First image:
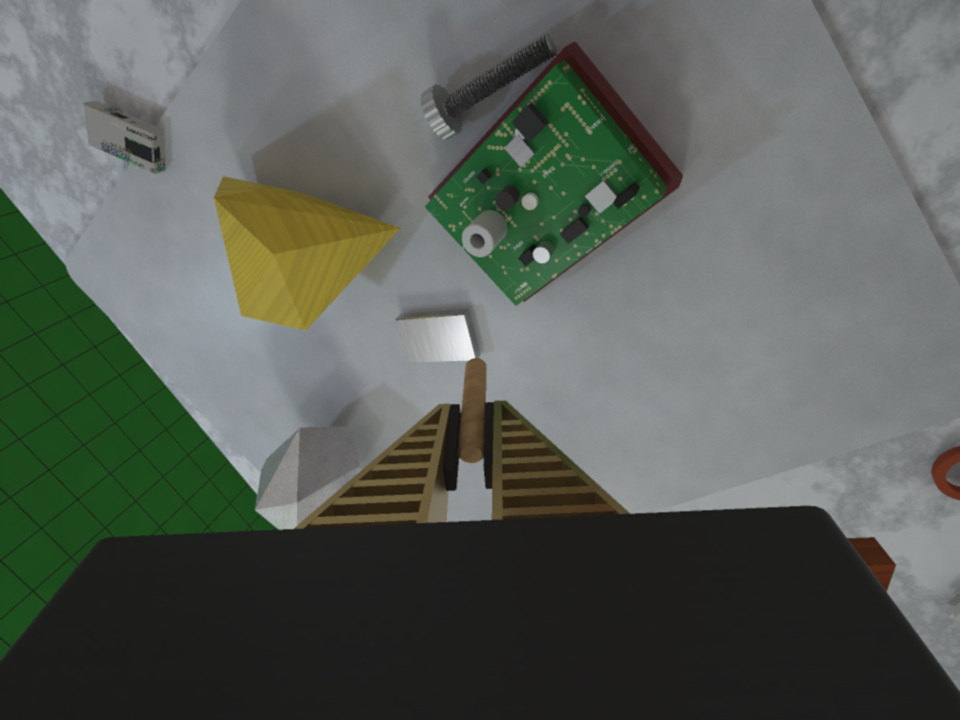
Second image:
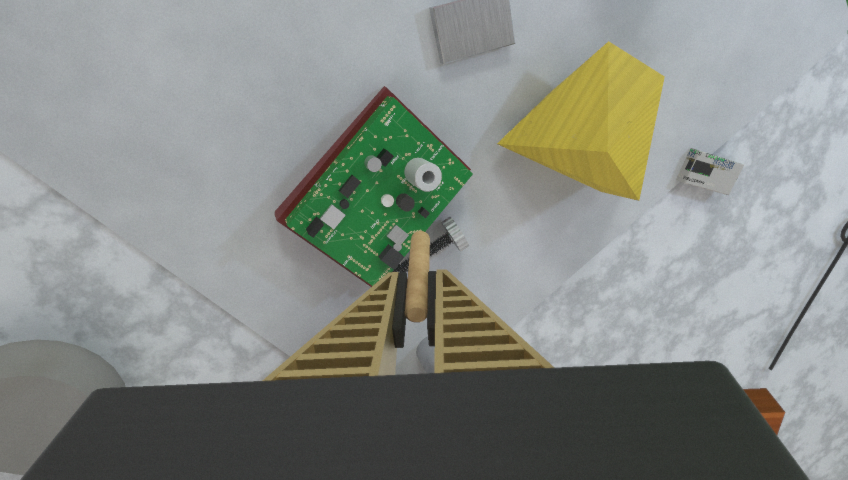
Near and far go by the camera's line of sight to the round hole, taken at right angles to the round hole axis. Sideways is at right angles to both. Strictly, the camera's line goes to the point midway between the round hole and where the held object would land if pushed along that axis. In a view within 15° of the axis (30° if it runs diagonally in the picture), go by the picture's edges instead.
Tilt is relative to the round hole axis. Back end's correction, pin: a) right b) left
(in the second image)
a

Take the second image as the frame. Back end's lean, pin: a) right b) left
b

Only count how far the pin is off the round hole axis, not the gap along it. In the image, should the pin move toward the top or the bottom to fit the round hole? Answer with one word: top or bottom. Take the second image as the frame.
top

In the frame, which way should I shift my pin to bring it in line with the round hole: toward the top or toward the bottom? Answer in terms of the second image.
top

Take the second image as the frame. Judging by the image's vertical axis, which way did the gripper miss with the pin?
Down

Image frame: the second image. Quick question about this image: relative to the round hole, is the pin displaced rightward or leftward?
It's displaced leftward.

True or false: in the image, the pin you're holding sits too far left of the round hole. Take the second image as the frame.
True

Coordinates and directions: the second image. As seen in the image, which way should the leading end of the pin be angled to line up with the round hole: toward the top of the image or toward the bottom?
bottom

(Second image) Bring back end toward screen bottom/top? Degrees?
Toward screen top, 9°

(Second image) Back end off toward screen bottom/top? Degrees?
Toward screen bottom, 9°
